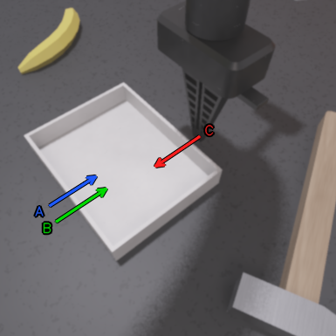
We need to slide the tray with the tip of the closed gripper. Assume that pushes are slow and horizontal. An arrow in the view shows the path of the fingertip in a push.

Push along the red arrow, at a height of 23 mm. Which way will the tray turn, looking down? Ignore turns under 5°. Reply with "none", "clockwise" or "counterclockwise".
clockwise

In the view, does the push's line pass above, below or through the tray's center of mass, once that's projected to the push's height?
Below it

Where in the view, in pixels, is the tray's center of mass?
(121, 162)

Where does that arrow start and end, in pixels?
From (199, 136) to (156, 165)
